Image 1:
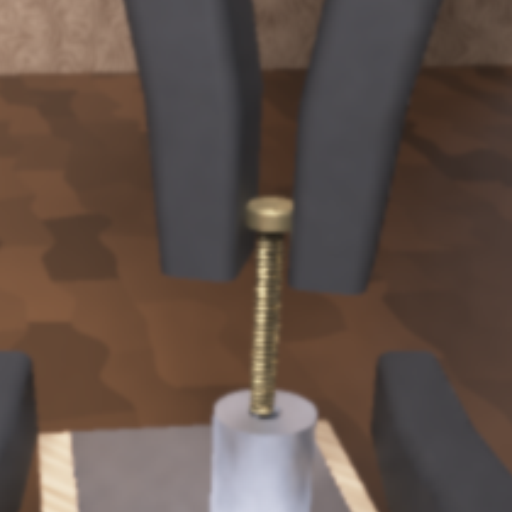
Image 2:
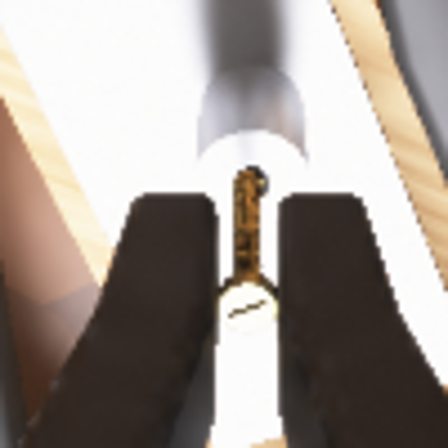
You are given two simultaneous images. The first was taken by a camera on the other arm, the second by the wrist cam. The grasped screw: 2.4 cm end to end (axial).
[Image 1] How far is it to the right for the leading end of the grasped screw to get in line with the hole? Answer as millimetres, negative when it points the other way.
0.4
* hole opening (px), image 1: [265, 411]
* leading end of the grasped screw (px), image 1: [262, 408]
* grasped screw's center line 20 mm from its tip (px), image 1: [270, 243]
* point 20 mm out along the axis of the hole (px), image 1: [274, 245]
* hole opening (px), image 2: [252, 183]
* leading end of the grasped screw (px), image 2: [247, 181]
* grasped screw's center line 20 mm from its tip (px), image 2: [247, 283]
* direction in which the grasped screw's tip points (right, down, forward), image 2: [0.00, -0.54, 0.84]
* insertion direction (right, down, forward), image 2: [0.00, -0.54, 0.84]
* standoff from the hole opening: 0.1 mm
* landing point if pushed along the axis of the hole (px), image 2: [247, 181]
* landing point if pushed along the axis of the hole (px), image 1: [262, 410]
